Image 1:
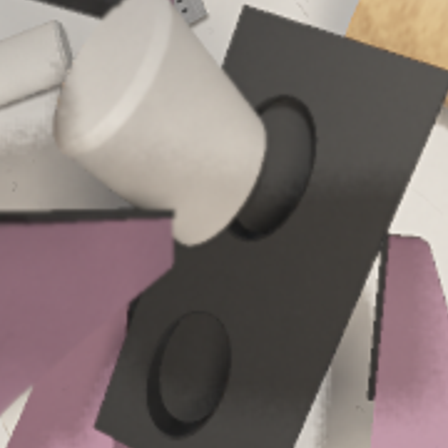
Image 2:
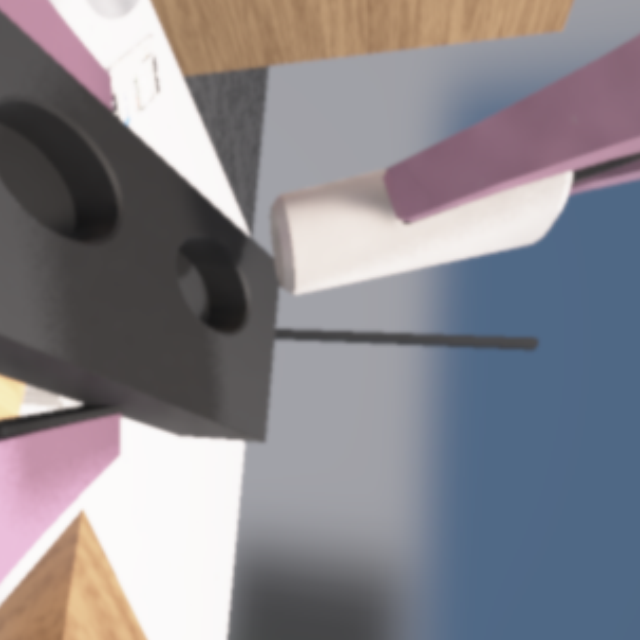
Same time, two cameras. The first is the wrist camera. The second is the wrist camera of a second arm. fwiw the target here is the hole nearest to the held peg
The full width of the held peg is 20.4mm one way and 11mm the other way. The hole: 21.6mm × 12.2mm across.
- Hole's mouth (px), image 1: (265, 169)
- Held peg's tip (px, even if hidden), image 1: (220, 180)
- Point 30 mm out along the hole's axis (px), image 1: (207, 188)
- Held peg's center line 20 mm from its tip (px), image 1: (156, 116)
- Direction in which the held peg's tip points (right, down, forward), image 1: [0.48, 0.34, 0.81]
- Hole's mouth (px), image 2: (216, 286)
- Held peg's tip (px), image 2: (276, 249)
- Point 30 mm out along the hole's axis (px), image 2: (451, 265)
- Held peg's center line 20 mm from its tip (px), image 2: (437, 212)
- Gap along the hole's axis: 9.6 mm
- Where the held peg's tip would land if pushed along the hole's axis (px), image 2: (211, 257)
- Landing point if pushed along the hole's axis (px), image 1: (237, 175)
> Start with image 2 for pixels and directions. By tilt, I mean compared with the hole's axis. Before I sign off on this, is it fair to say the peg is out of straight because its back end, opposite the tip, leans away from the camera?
Yes
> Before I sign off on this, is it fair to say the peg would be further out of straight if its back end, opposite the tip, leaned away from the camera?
Yes
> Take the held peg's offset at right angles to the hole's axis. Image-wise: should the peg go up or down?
Down
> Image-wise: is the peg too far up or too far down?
Too far up
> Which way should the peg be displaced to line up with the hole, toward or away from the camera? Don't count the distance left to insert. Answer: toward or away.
away
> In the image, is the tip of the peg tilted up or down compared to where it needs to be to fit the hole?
down
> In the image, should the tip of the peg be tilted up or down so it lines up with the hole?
up
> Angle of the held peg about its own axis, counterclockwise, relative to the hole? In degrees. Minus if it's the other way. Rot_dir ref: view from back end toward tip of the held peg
0
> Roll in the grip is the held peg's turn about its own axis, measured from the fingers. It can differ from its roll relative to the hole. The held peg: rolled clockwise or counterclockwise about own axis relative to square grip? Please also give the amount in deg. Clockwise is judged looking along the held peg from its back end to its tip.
20 degrees clockwise
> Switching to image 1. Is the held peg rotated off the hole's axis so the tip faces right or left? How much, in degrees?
9 degrees right
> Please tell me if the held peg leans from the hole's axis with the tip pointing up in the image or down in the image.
Down
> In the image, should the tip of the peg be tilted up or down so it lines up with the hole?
up
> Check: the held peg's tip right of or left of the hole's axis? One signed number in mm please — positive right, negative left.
-4.1
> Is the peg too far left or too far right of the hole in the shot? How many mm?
Left, 4.1 mm
